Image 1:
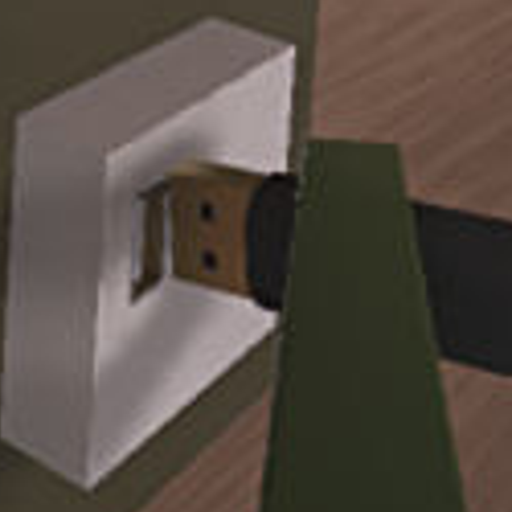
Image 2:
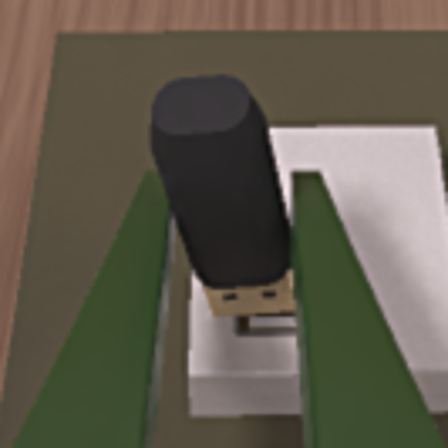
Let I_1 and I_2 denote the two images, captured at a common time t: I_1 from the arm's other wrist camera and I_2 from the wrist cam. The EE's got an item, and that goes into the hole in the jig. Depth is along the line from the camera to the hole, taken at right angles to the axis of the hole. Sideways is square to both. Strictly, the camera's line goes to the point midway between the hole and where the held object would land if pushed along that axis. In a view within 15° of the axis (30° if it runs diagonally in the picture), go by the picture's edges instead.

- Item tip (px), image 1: (180, 216)
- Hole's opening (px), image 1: (149, 238)
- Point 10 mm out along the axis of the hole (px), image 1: (218, 270)
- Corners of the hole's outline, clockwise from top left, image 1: (137, 195), (167, 176), (160, 280), (131, 301)
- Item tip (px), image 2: (255, 297)
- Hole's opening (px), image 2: (282, 311)
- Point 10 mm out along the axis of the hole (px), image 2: (285, 279)
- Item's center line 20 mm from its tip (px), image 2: (234, 225)
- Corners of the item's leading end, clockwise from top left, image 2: (213, 283), (297, 277), (298, 311), (212, 318)
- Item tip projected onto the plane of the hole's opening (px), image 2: (254, 310)
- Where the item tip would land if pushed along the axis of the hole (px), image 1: (152, 204)
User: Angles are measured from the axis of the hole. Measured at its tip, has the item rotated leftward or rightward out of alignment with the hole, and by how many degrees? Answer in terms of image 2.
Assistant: Rightward, 9°
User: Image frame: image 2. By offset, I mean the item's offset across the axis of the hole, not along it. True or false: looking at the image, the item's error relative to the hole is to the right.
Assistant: False
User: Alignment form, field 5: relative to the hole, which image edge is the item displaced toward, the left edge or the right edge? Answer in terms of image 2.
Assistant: Left edge
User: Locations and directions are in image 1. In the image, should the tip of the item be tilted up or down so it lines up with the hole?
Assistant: up
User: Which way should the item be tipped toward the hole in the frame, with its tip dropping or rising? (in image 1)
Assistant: rising
